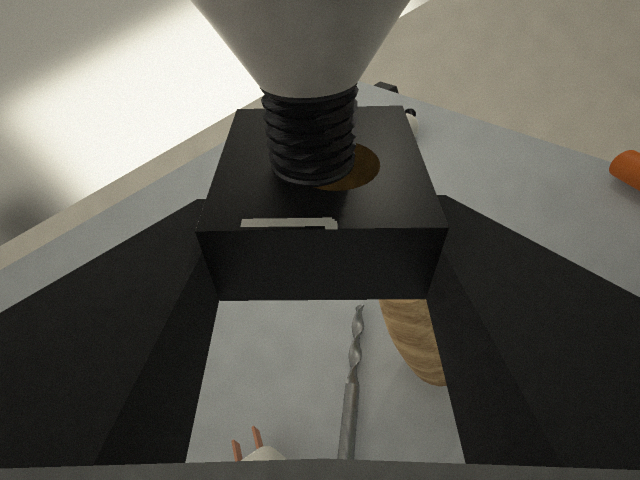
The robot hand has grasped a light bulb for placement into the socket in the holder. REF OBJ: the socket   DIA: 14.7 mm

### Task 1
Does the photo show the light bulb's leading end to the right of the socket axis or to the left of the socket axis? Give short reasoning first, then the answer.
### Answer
Leading end at (312, 164), socket at (335, 163)
Gap along the axis ≈ 0.4 mm
Pushed straight in, it lands at (312, 165)
Its miss has a component of 22.7 px left
Scale that way ≈ 6.09 px/mm
Offset = 22.7 / 6.09 = 3.7 mm
So: Left
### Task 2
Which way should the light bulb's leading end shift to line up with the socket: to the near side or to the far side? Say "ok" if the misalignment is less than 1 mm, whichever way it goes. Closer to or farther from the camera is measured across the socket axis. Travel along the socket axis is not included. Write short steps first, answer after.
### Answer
Leading end at (312, 164), socket at (335, 163)
Gap along the axis ≈ 0.4 mm
Pushed straight in, it lands at (312, 165)
Its miss has a component of 2.6 px to the near side
Scale that way ≈ 3.48 px/mm
Offset = 2.6 / 3.48 = 0.7 mm
So: ok
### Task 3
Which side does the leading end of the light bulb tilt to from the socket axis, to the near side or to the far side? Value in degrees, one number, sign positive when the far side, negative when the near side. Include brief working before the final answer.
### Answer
Leading end at (312, 164)
20 mm back along its center line: (305, 28)
If it were straight, that would be at (308, 29)
The difference has a component of 1.3 px to the far side
At about 2.42 px/mm, that's 1.3 / 2.42 = 0.5 mm
Its back end leans asin(0.5 / 20) = 1° that way, so its leading end points to the near side
So: -1
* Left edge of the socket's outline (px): (291, 163)
